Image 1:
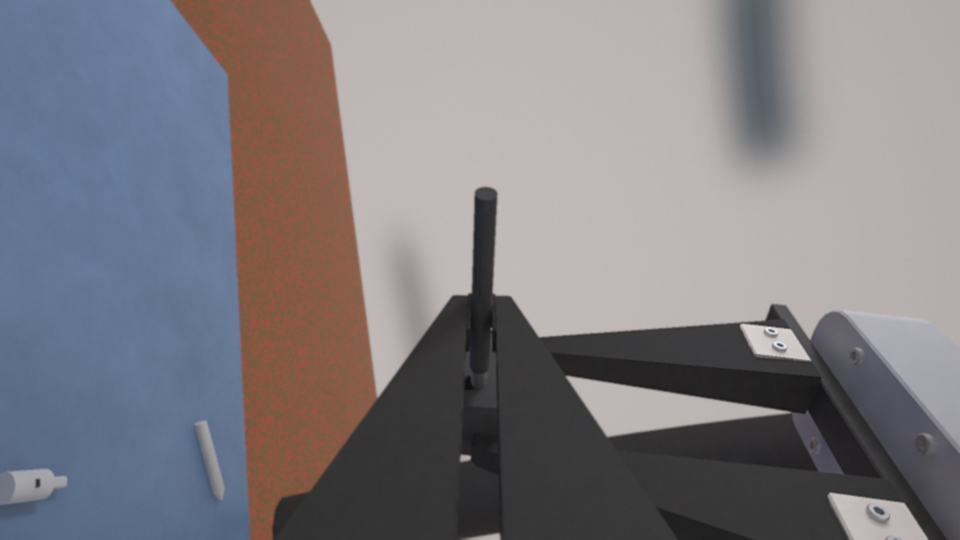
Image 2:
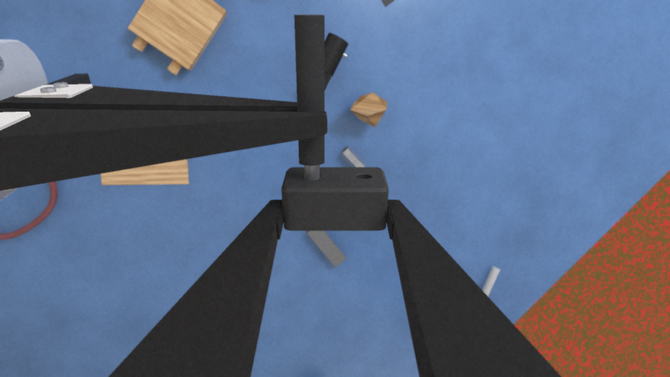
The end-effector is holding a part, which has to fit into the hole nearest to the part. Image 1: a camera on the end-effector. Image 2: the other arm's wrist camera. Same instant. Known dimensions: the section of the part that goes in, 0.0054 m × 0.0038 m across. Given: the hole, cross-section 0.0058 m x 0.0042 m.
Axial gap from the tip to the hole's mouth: 0 mm
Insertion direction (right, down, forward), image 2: [0.00, 0.90, 0.44]
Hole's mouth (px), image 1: x=469, y=382
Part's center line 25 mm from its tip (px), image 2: x=311, y=108
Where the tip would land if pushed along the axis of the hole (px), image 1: x=478, y=382
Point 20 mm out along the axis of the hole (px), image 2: x=310, y=121
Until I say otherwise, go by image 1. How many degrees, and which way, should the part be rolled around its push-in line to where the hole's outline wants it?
7° clockwise.
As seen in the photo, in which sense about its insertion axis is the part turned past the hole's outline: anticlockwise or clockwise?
anticlockwise
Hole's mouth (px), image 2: x=312, y=176
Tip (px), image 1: x=478, y=382
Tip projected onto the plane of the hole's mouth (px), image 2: x=312, y=178
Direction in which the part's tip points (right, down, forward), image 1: [-0.03, 0.89, 0.46]
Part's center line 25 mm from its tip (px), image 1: x=481, y=300
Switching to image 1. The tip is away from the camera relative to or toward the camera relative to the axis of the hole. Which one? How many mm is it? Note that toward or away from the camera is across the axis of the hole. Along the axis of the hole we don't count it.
0 mm
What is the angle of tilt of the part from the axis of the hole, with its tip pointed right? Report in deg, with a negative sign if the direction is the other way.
-1
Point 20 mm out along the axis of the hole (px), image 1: x=470, y=318
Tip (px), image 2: x=312, y=178
